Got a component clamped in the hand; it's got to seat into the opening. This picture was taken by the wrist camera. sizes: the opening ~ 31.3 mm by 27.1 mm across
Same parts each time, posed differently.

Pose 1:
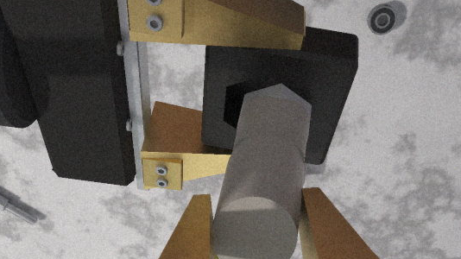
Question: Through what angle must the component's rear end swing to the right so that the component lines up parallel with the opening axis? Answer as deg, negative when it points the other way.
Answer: 0
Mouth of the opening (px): (260, 110)
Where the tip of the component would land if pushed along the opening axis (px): (275, 112)
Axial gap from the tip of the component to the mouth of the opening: 0 mm

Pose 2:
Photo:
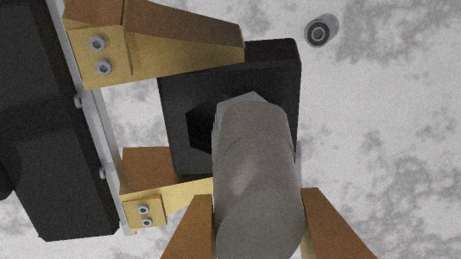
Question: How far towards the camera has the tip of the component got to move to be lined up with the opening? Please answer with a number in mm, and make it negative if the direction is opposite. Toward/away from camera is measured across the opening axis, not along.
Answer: -3
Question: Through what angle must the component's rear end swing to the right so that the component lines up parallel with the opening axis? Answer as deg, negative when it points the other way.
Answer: -1
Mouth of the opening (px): (222, 128)
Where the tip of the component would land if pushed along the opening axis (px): (245, 120)
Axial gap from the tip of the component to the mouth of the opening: 1 mm

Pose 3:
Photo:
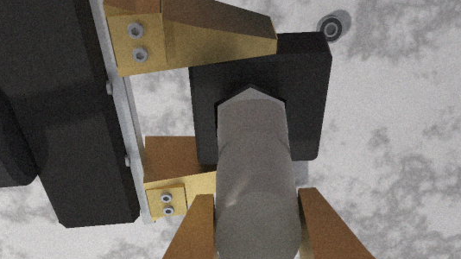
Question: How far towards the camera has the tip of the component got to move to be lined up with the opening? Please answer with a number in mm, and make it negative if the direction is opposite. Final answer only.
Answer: -4
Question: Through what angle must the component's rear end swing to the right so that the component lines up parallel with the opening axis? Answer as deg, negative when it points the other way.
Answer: 1
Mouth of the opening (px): (249, 119)
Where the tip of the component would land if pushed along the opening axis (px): (250, 109)
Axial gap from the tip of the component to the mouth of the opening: 5 mm
